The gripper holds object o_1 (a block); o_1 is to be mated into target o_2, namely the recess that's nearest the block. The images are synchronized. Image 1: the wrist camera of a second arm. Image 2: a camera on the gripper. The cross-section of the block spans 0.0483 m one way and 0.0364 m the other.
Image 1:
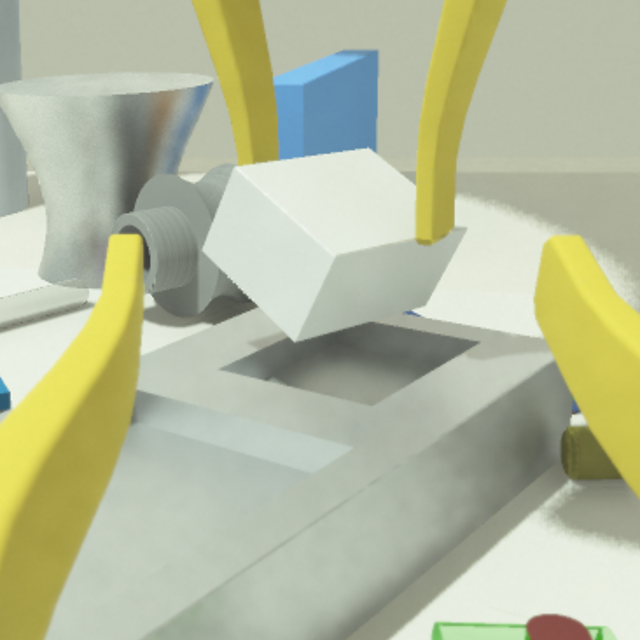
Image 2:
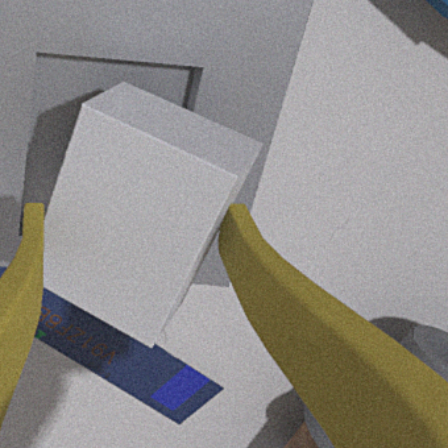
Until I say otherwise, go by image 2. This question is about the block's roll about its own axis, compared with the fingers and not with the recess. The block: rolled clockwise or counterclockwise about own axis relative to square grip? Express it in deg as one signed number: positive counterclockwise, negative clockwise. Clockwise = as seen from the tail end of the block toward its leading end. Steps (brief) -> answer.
Across its leading end, its midline runs from (94, 166) to (218, 228)
Square in the fingers, that would run from (91, 185) to (224, 208)
So it's rolled about 18° clockwise
Final answer: -18

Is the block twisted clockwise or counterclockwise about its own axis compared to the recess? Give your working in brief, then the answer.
Across its leading end, its midline runs from (94, 166) to (218, 228)
Matched to the recess, that would run from (91, 178) to (223, 216)
So it's rolled about 11° clockwise
Final answer: clockwise

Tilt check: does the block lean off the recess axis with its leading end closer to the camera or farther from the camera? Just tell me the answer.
farther

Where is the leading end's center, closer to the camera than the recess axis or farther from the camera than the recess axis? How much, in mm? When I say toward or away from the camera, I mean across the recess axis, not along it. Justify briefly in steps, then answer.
Image 2: leading end at (154, 196), recess at (104, 157)
Image 1: leading end at (314, 279), recess at (352, 355)
Let g be the gap along the axis, d the offset away from image 2's camera, and s the offset to the right in image 2
s ≈ 10.8 mm
In image 2 it looks 12.0 mm out along the axis: 0.42 g + 0.91 d - 0.06 s = 12.0
In image 1 it looks 18.9 mm out along the axis: 0.95 g + 0.32 d + 0.06 s = 18.9
Solving: g = 17.2 mm, d = 6.0 mm
Final answer: farther, 6.0 mm
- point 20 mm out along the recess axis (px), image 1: (353, 278)
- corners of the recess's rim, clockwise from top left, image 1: (217, 369), (336, 314), (481, 342), (372, 406)
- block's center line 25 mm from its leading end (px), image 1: (352, 198)
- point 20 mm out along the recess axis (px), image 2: (109, 190)
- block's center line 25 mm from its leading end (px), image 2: (118, 231)
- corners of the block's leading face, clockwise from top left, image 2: (125, 83), (261, 144), (181, 300), (68, 239)
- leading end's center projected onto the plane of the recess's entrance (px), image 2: (146, 167)
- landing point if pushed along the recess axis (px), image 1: (314, 344)

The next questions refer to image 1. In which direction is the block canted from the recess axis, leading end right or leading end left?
left

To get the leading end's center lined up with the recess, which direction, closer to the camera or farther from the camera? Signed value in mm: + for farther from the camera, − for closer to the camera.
-7.9

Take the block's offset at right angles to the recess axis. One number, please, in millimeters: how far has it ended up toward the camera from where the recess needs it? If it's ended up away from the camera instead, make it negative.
-7.9 mm
